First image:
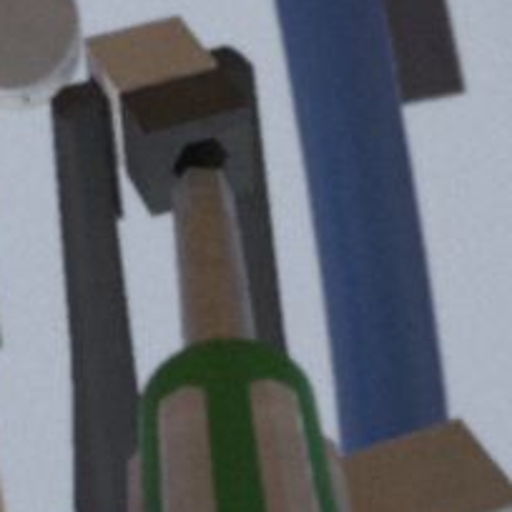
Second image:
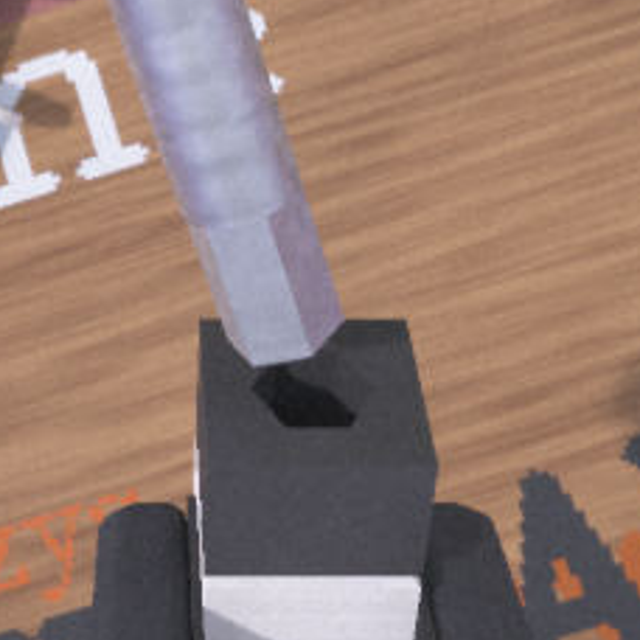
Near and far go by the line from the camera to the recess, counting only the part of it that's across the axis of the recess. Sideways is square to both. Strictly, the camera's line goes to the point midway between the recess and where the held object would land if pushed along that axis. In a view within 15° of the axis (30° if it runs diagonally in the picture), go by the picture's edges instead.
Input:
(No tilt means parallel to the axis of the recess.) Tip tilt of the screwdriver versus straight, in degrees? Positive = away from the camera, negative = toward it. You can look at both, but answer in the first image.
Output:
+16.9°
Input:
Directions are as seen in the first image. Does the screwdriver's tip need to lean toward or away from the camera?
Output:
It needs to lean toward the camera.
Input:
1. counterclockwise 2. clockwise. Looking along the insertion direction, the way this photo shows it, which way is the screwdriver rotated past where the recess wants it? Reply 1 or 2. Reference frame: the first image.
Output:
2
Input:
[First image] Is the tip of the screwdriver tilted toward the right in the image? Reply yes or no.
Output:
yes
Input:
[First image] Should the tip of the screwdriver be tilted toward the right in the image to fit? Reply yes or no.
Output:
no
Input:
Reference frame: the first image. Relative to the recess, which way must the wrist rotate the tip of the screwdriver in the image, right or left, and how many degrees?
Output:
Left, 12.1 degrees
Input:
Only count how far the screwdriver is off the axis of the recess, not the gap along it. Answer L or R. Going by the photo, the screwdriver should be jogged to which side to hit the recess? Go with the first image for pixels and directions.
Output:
R
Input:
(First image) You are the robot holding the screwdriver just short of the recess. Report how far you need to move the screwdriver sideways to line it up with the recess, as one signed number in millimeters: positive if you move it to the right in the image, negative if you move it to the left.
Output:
+1.8 mm
